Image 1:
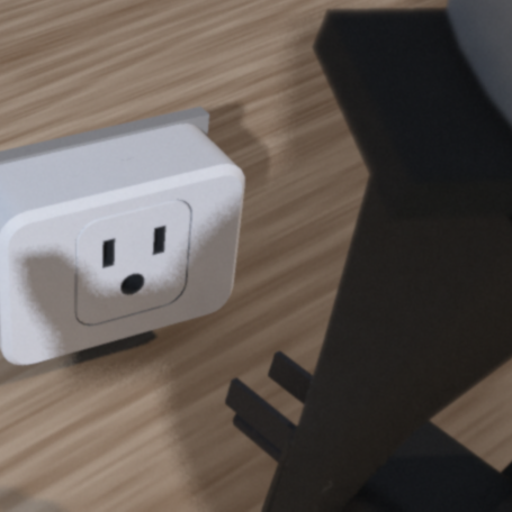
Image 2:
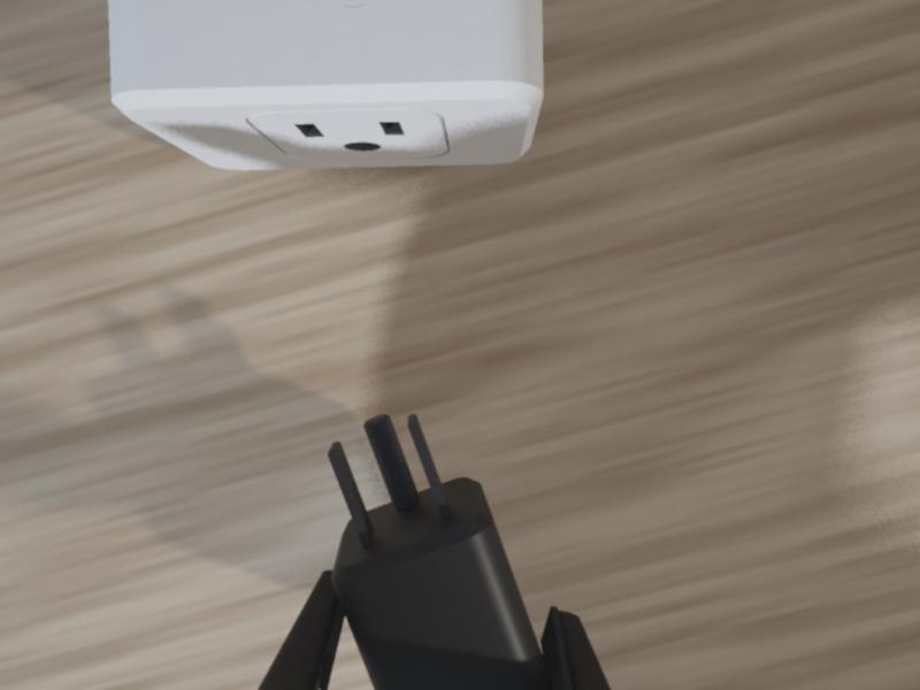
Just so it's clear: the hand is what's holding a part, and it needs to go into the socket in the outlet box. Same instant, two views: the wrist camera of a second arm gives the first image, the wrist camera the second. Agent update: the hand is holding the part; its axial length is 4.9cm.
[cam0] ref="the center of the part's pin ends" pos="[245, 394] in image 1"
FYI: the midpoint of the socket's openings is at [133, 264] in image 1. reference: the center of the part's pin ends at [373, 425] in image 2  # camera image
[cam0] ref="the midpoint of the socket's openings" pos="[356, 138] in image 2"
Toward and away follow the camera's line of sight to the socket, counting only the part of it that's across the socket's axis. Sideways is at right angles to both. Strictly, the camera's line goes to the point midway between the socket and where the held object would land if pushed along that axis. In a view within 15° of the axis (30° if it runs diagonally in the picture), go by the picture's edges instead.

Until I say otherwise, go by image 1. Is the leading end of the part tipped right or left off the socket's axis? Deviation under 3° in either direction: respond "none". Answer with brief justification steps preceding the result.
Leading end at [245, 394]
30 mm back along its center line: [373, 498]
If it were straight, that would be at [336, 511]
The difference has a component of 38.2 px right
At about 5.72 px/mm, that's 38.2 / 5.72 = 6.7 mm
Its rear end leans asin(6.7 / 30) = 13° that way, so its leading end points left
Answer: Left
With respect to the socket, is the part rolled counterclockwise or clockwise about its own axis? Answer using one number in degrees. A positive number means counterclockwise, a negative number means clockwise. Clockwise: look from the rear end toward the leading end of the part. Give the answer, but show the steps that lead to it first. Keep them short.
Across its leading end, its midline runs from [221, 409] to [268, 379]
Matched to the socket, that would run from [220, 411] to [269, 376]
So it's rolled about 5° clockwise
Answer: -5
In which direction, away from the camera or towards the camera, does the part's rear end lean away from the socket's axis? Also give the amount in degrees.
Away, 14°
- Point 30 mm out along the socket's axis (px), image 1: [196, 347]
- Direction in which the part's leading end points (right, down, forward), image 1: [-0.62, -0.50, 0.61]
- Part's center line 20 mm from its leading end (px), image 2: [416, 537]
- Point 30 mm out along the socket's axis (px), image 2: [360, 325]
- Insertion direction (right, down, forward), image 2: [-0.02, -1.00, -0.03]
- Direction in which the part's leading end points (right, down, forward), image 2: [-0.33, -0.94, -0.11]
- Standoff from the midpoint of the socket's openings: 46.1 mm
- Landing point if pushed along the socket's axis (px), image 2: [367, 136]
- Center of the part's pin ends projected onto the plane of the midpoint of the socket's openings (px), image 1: [141, 259]
